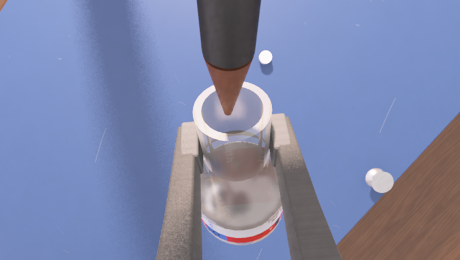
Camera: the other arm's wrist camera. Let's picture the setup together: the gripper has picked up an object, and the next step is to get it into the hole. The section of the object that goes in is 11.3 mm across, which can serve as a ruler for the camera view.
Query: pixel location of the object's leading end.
(227,112)

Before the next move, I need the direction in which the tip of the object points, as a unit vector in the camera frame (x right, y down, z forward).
[-0.02, 0.50, 0.87]

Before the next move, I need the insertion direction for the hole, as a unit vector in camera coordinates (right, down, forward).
[0.06, 0.59, 0.80]

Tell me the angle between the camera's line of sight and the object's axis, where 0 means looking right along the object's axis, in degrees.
33°

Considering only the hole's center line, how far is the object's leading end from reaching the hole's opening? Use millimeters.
2.4 mm

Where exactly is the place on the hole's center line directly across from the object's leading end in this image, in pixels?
(231,103)

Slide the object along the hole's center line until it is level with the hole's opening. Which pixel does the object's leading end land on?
(228,117)

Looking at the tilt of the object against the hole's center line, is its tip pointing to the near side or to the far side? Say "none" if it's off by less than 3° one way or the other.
far side

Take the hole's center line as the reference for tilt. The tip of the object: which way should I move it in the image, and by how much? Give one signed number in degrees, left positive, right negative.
-4°

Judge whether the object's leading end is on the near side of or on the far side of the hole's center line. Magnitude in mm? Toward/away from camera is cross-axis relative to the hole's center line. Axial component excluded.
near side, 3.4 mm

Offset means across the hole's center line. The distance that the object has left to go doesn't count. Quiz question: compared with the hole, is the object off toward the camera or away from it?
Toward it

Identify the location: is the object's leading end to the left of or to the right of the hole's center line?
left
